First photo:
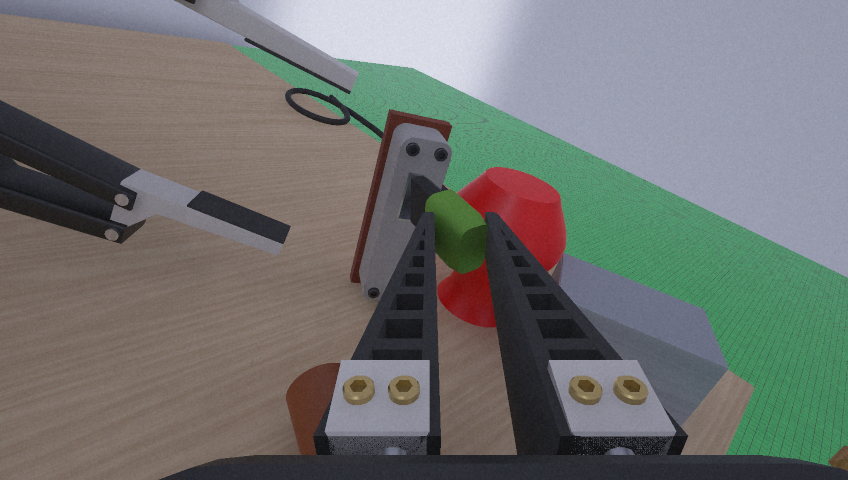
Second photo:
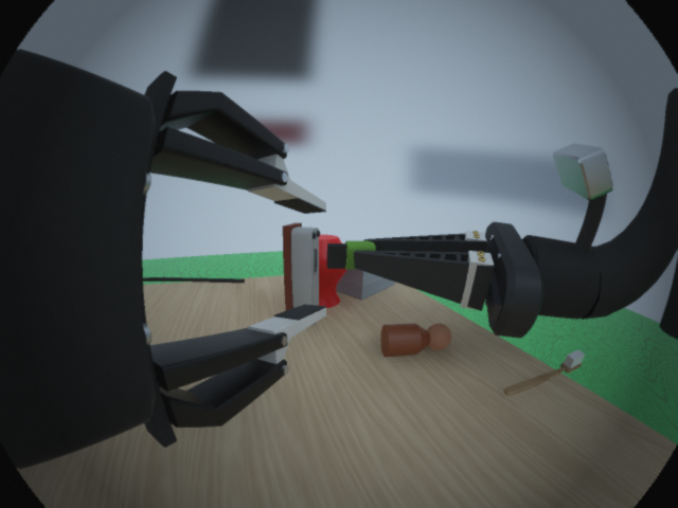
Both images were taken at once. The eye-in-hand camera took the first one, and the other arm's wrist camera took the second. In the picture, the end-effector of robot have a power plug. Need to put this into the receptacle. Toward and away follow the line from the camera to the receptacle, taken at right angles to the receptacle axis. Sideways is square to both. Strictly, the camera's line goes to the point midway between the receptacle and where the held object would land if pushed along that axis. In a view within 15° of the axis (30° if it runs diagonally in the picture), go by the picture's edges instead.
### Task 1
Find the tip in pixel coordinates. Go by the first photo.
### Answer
(420, 197)
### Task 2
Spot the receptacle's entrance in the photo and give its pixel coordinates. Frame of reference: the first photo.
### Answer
(414, 198)
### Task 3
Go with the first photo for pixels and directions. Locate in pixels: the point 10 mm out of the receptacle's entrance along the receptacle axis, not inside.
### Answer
(419, 209)
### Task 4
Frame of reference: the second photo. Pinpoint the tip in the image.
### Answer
(327, 255)
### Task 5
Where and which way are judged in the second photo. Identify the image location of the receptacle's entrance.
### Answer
(315, 260)
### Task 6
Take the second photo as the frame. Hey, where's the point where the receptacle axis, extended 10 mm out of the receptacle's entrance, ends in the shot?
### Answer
(326, 261)
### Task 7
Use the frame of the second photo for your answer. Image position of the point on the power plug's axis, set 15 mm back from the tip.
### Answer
(344, 255)
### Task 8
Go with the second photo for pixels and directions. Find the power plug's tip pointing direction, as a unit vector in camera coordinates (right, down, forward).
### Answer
[-0.99, 0.00, -0.13]
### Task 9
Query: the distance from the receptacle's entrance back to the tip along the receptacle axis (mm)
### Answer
10.8
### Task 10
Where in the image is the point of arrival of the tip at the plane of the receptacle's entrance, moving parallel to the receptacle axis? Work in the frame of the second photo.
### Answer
(315, 254)
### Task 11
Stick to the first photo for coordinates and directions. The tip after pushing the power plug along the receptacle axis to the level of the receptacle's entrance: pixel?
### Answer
(414, 186)
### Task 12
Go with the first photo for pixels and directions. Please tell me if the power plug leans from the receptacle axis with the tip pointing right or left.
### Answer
left
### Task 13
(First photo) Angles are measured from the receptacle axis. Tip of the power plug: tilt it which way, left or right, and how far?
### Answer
14° to the right
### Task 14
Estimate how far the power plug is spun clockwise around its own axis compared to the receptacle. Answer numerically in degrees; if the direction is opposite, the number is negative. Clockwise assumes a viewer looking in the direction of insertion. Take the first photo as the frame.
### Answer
-16
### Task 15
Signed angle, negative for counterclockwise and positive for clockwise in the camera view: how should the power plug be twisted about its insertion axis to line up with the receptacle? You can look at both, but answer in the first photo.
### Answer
16°
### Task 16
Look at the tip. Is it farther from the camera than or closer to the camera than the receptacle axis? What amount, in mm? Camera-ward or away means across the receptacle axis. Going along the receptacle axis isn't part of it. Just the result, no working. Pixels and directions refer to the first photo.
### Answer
5.7 mm closer
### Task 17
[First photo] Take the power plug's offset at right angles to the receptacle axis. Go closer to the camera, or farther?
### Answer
Farther.
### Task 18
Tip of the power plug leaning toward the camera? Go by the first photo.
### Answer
Yes
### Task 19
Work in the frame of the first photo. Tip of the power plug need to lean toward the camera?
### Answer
No
